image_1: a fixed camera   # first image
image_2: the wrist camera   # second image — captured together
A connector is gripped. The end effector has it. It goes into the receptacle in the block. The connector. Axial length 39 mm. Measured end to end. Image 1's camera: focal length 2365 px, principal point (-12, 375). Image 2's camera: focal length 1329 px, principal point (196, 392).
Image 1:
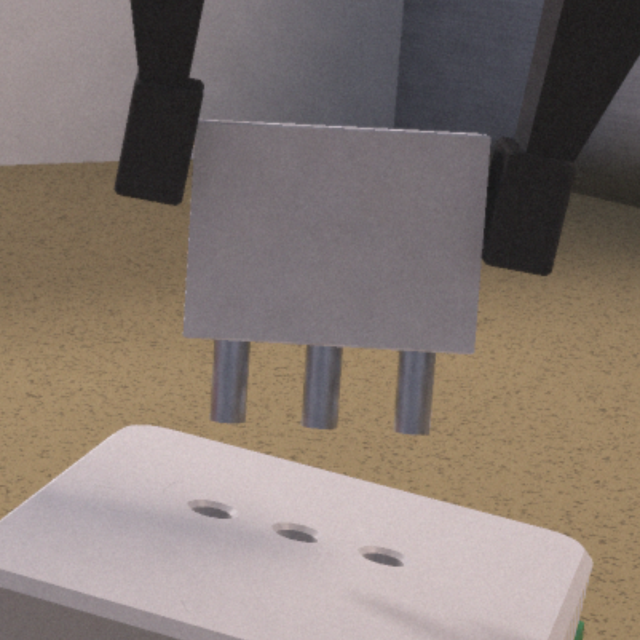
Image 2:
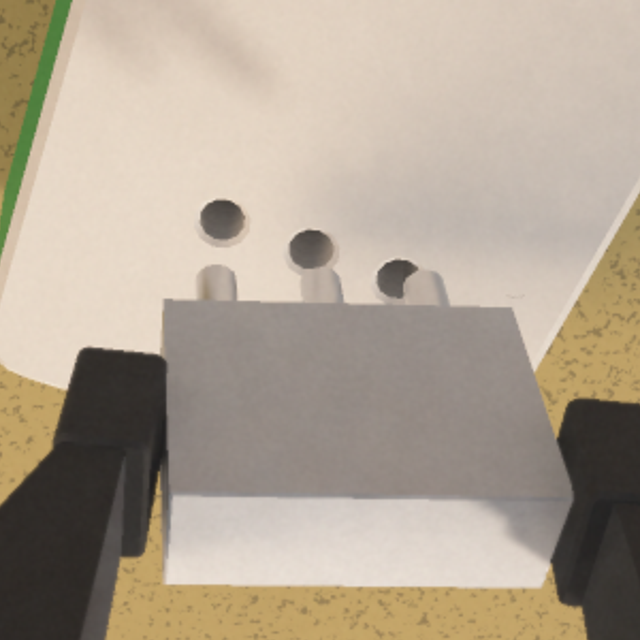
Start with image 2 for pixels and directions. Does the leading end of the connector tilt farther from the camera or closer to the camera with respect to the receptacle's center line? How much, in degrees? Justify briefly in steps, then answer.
If it were straight, the connector would be seen about 30° from end-on
It's seen about 39° from end-on
Its tail end leans 39 - 30 = 9° farther from the camera, so its leading end points closer to the camera
Answer: Closer, 9°

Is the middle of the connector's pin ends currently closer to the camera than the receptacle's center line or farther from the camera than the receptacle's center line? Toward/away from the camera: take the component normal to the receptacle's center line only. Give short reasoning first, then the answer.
Image 2: leading end at (320, 283), receptacle at (311, 252)
Image 1: leading end at (319, 426), receptacle at (297, 532)
Let g be the gap along the axis, d the offset away from image 2's camera, and s the offset to the right in image 2
s ≈ 1.1 mm
In image 2 it looks 3.5 mm out along the axis: 0.48 g + 0.88 d - 0.01 s = 3.5
In image 1 it looks 14.2 mm out along the axis: 0.95 g + 0.3 d - 0.06 s = 14.2
Solving: g = 16.6 mm, d = -5.1 mm
Answer: Closer

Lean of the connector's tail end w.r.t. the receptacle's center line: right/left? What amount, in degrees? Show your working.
Leading end at (320, 283)
30 mm back along its center line: (352, 473)
If it were straight, that would be at (317, 438)
The difference has a component of 35.7 px right
At about 10.35 px/mm, that's 35.7 / 10.35 = 3.4 mm
Its tail end leans asin(3.4 / 30) = 7° that way, so its leading end points left
Answer: Right, 7°

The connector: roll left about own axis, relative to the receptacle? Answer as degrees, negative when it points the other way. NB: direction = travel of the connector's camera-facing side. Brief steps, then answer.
Across its leading end, its midline runs from (196, 280) to (441, 286)
Matched to the receptacle, that would run from (202, 255) to (432, 310)
So it's rolled about 14° left
Answer: 14
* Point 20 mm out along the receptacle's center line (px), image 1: (328, 392)
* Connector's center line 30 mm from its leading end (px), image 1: (334, 197)
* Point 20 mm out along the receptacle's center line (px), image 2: (309, 335)
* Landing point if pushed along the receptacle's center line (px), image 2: (320, 217)
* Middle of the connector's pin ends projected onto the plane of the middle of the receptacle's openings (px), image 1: (293, 543)
